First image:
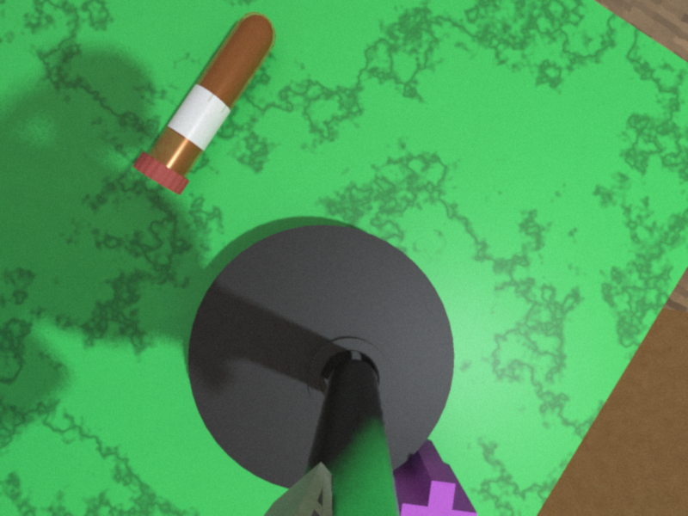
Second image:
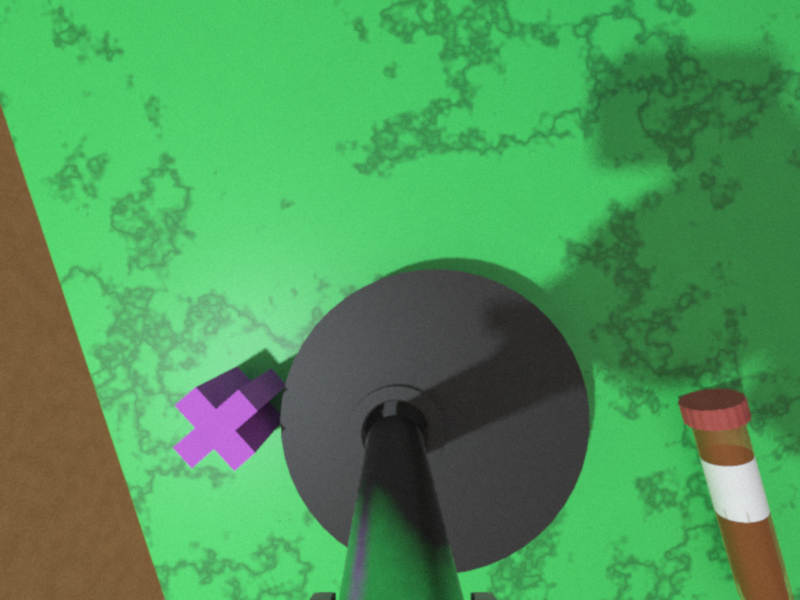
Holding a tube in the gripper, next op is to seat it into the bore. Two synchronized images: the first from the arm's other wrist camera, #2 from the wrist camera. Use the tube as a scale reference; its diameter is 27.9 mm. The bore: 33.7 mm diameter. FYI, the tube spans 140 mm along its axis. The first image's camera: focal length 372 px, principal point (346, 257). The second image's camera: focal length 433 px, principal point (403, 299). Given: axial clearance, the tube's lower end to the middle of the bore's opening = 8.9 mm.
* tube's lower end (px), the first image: (353, 383)
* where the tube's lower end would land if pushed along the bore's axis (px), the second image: (395, 437)
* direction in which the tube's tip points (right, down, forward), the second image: [-0.03, 0.01, 1.00]
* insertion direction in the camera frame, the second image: [0.00, -0.04, 1.00]
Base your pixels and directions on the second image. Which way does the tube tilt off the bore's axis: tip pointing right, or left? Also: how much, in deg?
2° left
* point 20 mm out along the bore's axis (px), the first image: (351, 391)
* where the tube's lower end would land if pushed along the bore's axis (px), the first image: (352, 378)
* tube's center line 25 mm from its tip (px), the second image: (395, 462)
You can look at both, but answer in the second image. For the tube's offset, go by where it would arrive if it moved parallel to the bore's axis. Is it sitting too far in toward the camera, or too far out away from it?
Too far out away from it
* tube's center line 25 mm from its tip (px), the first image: (352, 400)
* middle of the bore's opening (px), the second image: (396, 434)
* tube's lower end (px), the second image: (394, 444)
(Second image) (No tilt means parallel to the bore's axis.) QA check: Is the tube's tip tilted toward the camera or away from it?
The tip is tilted 3° away from the camera.
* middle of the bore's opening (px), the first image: (349, 379)
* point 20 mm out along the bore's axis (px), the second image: (395, 449)
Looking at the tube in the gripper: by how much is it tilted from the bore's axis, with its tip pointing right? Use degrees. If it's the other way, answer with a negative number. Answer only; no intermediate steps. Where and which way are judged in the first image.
4
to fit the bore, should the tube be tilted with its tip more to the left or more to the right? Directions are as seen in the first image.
left
